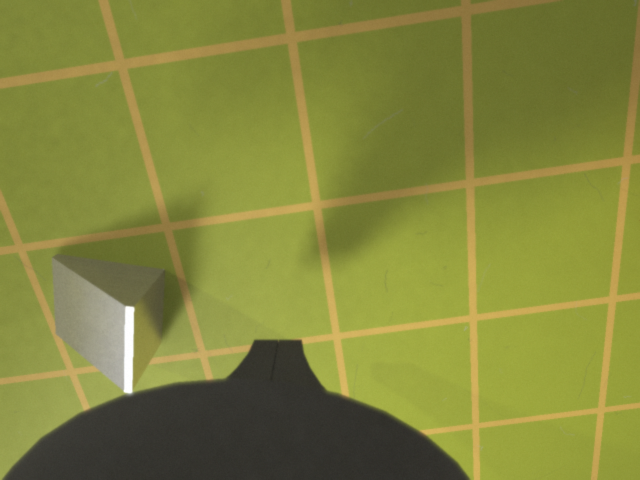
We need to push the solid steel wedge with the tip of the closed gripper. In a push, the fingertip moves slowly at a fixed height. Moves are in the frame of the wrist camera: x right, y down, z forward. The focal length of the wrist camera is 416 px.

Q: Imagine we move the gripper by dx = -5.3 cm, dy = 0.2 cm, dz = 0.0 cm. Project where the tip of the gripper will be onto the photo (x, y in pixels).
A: [103, 351]

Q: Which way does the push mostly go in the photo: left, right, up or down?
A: left

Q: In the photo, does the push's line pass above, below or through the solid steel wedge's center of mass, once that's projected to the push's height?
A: Below it

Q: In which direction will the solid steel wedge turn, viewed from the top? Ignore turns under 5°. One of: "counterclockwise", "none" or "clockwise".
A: clockwise

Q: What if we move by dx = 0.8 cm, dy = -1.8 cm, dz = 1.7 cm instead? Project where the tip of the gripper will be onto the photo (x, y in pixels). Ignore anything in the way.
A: [307, 279]

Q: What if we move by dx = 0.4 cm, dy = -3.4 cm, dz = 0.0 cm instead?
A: [290, 233]

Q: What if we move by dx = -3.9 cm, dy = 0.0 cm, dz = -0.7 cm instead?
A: [140, 352]

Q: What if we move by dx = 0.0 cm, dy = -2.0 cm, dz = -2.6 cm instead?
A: [267, 289]

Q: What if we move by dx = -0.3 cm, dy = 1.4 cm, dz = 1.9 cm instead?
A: [276, 373]
